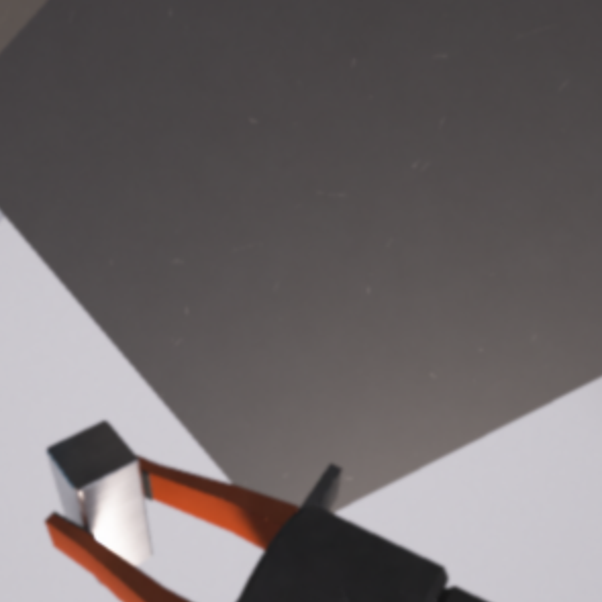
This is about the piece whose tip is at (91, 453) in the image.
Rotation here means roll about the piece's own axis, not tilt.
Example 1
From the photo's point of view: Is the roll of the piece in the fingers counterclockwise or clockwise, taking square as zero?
Clockwise

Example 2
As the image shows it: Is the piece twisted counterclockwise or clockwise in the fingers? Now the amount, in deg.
Clockwise, 22°

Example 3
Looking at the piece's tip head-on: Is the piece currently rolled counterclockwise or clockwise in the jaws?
Clockwise

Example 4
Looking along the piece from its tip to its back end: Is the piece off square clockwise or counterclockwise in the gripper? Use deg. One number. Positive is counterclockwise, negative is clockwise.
-22
